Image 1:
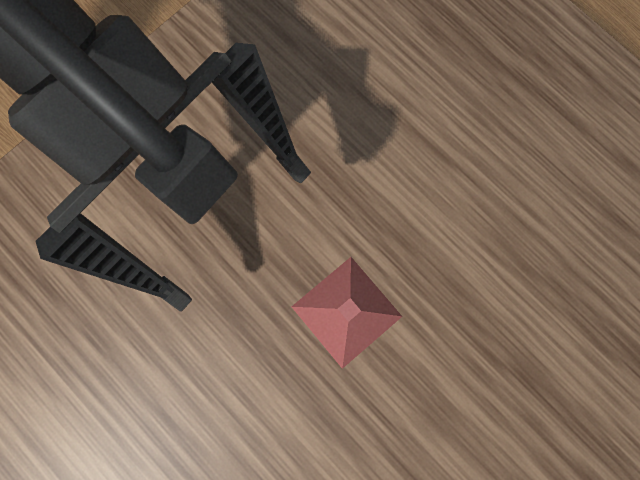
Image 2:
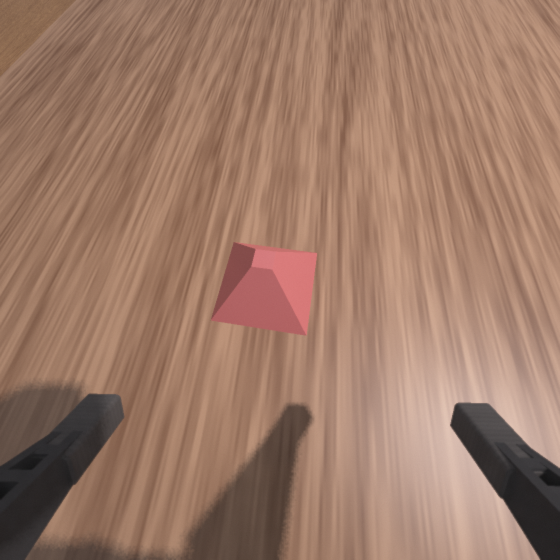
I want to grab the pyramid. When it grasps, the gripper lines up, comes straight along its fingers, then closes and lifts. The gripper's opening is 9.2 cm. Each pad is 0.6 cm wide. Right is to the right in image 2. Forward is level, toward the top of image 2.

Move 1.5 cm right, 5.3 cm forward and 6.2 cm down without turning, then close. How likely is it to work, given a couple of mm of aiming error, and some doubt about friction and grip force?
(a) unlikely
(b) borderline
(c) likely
a

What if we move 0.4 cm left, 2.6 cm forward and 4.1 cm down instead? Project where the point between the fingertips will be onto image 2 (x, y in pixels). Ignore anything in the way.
[275, 352]
